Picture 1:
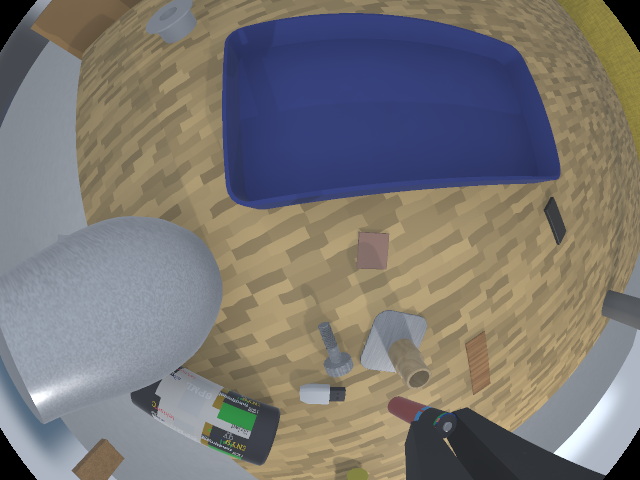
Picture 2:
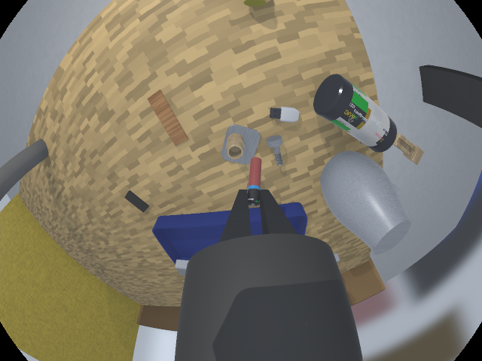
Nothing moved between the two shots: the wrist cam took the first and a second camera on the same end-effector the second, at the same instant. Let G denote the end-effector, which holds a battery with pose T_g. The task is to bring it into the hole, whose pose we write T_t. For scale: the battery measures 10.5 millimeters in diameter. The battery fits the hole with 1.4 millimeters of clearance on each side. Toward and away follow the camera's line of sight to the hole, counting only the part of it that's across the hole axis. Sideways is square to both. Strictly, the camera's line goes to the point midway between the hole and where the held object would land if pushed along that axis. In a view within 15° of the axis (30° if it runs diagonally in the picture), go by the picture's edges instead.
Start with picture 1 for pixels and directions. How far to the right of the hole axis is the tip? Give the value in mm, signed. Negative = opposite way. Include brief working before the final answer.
Tip at (396, 405), hole at (419, 379)
Gap along the axis ≈ 19.2 mm
Pushed straight in, it lands at (387, 384)
Its miss has a component of 30.2 px to the left
Scale that way ≈ 1.7 px/mm
Offset = 30.2 / 1.7 = 17.8 mm
Final answer: -17.8

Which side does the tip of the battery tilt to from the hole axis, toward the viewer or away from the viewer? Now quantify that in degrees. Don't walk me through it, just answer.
Away, 24°

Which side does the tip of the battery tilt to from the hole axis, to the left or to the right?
Left
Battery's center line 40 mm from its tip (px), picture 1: (440, 423)
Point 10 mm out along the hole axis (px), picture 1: (425, 389)
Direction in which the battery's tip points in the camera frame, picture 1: [-0.11, 0.44, 0.89]
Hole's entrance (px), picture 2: (235, 152)
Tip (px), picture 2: (256, 160)
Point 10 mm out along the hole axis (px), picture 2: (235, 156)
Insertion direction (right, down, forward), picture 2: [-0.02, -0.53, 0.85]
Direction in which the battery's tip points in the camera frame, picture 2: [0.10, -0.88, 0.46]
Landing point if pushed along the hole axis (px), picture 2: (254, 152)

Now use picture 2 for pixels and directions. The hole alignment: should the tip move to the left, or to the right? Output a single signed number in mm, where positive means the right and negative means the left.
-19.9

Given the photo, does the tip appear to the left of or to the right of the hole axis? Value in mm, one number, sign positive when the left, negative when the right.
-19.9
